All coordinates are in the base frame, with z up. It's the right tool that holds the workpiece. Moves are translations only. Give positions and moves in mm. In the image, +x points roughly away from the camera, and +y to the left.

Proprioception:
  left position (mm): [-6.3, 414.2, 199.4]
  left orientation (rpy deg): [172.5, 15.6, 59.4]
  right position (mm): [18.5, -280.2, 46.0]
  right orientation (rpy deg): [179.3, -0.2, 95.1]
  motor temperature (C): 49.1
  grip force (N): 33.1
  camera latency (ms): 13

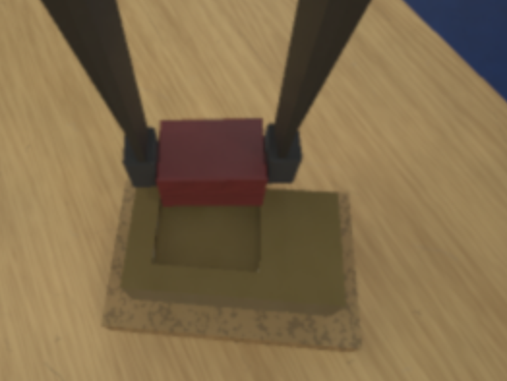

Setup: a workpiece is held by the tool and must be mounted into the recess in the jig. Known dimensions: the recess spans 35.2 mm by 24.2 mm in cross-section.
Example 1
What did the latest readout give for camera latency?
13 ms
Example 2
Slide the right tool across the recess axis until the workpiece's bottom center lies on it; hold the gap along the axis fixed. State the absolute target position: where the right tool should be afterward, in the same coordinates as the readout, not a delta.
[-1.8, -280.0, 46.0]
